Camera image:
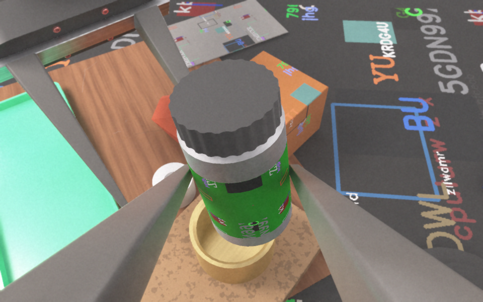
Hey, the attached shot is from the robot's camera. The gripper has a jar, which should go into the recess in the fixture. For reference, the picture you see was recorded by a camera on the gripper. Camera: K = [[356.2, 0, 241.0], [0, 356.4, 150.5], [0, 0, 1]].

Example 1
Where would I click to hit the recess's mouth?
(232, 224)
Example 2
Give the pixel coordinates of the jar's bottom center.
(251, 210)
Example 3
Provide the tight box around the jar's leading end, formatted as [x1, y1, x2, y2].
[215, 181, 287, 244]
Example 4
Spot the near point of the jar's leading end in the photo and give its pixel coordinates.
(254, 244)
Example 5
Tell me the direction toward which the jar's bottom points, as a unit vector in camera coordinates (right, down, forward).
[0.15, 0.65, 0.75]
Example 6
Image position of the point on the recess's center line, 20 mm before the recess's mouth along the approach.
(231, 210)
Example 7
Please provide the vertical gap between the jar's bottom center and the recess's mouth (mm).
45.3
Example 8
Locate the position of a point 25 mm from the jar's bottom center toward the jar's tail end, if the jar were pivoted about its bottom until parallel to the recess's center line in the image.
(251, 185)
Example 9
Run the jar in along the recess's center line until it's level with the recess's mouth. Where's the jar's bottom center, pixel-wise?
(252, 244)
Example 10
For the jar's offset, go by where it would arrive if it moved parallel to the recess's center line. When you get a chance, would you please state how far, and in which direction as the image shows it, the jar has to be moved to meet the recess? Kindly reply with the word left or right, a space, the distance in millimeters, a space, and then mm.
left 11.3 mm
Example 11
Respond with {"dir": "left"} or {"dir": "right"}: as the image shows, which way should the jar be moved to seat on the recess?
{"dir": "left"}
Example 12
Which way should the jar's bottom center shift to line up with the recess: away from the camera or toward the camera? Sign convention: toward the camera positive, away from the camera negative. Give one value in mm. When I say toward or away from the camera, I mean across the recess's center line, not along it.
-14.0
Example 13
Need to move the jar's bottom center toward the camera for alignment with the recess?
No
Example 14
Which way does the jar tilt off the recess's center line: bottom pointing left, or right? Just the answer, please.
Right
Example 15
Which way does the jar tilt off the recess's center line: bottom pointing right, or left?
Right
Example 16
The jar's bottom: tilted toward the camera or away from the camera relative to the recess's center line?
Toward
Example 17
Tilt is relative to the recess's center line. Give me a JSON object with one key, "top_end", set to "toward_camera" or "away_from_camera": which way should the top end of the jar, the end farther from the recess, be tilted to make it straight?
{"top_end": "toward_camera"}
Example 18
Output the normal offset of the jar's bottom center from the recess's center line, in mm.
18.0
